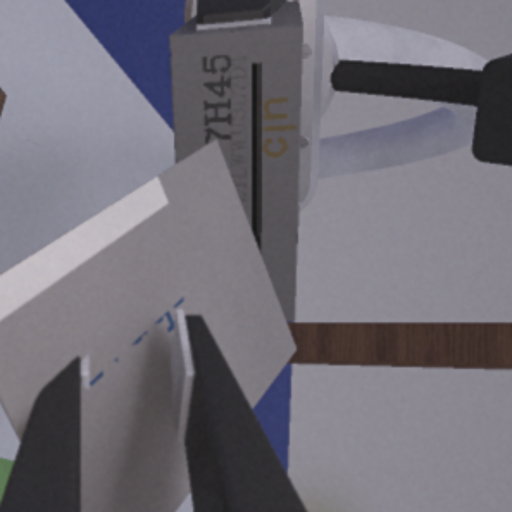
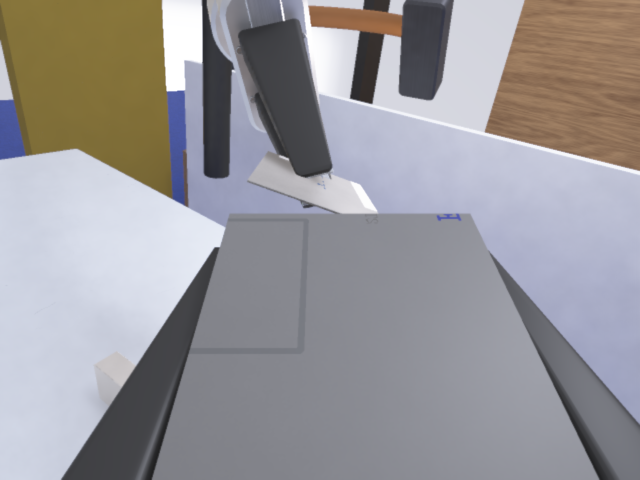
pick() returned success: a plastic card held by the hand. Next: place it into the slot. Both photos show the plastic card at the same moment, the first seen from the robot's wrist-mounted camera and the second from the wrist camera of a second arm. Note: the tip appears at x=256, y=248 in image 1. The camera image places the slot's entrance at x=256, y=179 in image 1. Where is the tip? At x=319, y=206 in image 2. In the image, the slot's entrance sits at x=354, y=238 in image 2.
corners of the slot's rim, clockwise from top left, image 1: x=251, y=63, x=262, y=62, x=261, y=282, x=251, y=282
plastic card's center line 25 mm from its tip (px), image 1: x=209, y=293
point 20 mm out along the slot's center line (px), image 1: x=253, y=205
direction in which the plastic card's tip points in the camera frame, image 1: [0.57, -0.44, 0.70]
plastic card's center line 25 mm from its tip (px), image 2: x=317, y=192
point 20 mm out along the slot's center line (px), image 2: x=351, y=203
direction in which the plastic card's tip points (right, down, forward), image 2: [0.03, 0.32, -0.95]
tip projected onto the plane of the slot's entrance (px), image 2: x=319, y=236
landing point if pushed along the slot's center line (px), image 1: x=259, y=223

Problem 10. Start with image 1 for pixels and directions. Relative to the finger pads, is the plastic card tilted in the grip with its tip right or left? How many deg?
34.4° right

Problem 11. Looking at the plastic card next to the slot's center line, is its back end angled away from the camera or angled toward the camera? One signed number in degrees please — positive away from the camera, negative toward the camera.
+4.3

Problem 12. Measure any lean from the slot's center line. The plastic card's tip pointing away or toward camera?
toward

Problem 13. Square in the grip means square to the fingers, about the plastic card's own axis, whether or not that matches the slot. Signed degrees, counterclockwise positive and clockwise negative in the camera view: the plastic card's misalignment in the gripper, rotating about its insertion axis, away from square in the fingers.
29.1°

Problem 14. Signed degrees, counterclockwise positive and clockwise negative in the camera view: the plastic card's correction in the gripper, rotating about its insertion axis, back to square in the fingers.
-29.1°

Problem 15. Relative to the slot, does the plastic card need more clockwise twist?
Yes.

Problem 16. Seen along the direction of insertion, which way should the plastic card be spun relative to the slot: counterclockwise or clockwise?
It should be spun clockwise.

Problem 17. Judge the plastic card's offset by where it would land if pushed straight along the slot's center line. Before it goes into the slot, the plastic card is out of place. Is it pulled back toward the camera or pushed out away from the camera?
Pushed out

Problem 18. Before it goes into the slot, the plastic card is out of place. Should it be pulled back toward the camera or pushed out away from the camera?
Pulled back

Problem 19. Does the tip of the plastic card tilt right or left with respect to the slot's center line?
right

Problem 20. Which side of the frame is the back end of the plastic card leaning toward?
Left
